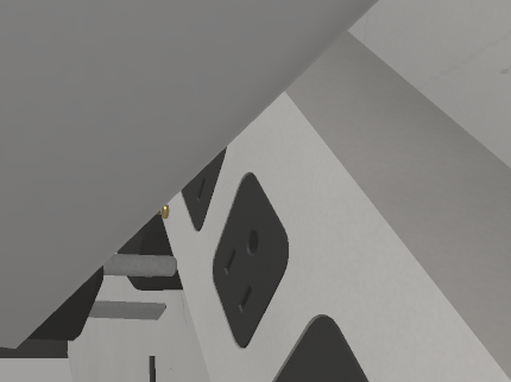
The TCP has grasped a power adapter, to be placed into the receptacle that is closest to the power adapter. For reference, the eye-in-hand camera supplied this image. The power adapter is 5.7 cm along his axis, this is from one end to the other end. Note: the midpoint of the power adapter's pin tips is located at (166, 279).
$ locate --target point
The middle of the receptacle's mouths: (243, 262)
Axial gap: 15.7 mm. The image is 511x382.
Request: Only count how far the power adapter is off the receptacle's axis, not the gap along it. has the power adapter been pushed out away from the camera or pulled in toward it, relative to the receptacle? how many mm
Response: pushed out away from the camera, 6 mm
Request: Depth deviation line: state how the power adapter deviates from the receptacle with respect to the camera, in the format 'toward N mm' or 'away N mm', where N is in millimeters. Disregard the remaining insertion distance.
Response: away 6 mm
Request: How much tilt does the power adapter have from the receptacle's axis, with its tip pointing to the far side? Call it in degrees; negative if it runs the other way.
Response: +3.8
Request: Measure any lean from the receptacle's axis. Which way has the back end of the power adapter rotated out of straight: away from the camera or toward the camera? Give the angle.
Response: Toward the camera, 3.8°
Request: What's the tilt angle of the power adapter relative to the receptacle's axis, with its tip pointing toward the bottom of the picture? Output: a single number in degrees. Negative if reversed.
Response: +2.6
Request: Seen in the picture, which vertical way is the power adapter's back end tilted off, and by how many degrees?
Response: Up, 2.6°
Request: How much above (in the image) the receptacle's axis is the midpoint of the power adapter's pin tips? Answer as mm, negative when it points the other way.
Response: -4
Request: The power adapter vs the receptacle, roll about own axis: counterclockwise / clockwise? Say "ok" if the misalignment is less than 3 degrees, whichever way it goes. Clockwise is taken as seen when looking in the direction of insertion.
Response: clockwise
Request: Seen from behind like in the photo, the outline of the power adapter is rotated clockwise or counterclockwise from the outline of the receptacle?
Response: clockwise
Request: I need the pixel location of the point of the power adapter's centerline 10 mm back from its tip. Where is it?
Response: (125, 277)
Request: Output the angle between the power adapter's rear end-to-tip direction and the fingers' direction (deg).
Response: 87.4
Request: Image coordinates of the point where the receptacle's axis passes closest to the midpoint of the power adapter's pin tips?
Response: (173, 262)
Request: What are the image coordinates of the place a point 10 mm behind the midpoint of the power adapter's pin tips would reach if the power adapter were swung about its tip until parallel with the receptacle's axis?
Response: (124, 279)
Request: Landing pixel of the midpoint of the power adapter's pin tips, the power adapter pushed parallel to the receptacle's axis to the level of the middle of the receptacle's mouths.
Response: (232, 278)
